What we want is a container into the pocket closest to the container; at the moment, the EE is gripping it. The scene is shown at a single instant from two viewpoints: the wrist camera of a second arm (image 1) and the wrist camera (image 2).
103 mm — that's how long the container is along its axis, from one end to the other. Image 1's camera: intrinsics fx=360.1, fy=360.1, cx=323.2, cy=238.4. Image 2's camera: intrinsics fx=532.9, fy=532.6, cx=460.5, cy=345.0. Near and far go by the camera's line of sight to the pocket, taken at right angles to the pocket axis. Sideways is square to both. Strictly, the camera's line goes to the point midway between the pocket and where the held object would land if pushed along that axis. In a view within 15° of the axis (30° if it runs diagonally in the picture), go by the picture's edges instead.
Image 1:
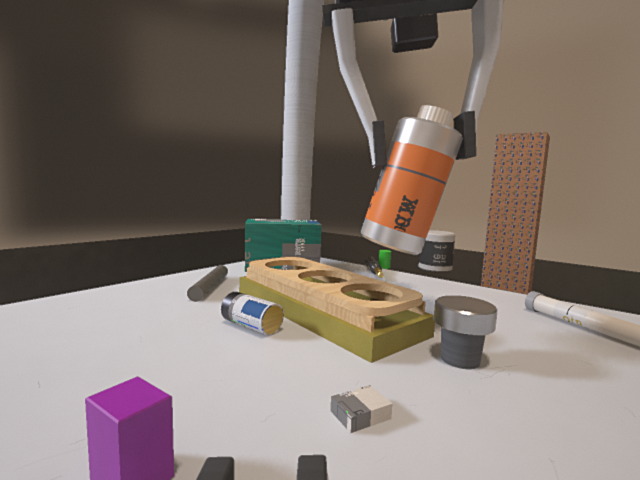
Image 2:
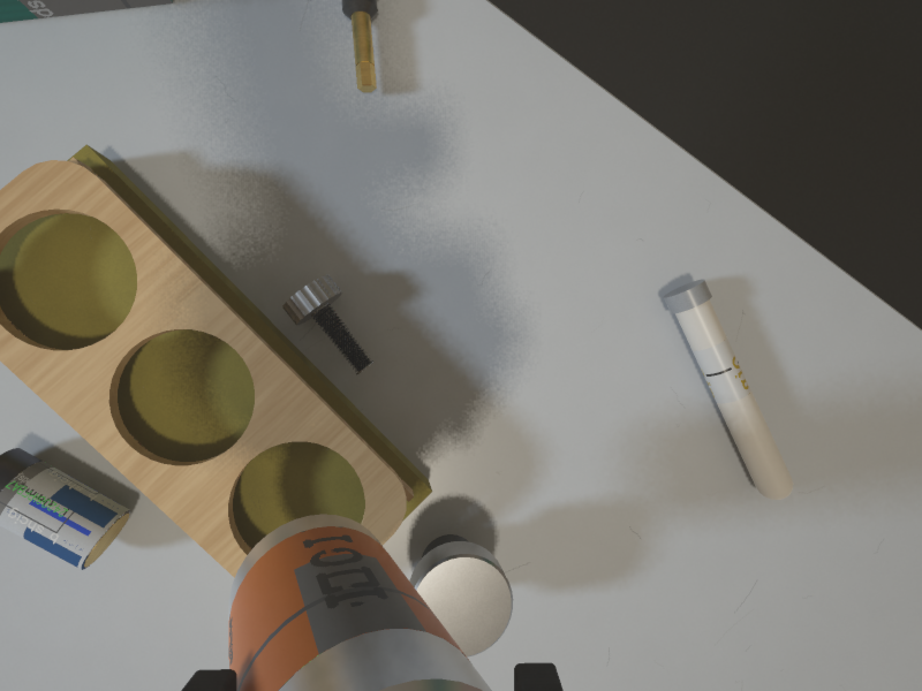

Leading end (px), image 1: (389, 244)
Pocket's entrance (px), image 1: (371, 291)
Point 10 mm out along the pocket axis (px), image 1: (371, 279)
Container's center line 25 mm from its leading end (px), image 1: (400, 213)
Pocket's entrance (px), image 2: (297, 507)
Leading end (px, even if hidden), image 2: (313, 590)
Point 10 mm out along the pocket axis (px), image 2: (293, 516)
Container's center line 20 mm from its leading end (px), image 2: (324, 621)
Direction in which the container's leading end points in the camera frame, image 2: [-0.40, -0.01, 0.91]
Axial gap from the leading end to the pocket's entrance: 42.1 mm
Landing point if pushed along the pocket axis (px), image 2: (327, 540)
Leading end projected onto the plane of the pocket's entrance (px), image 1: (386, 296)
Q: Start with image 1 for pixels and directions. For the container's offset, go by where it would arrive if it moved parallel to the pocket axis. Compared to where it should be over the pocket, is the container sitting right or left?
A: right
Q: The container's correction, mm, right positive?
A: -12.2 mm
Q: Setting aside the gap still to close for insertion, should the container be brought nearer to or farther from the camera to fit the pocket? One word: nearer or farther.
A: farther
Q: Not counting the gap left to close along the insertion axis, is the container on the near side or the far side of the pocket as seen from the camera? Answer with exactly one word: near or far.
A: near
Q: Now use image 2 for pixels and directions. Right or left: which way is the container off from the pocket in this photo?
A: It's off to the right.
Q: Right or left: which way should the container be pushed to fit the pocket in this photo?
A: It should be pushed to the left.
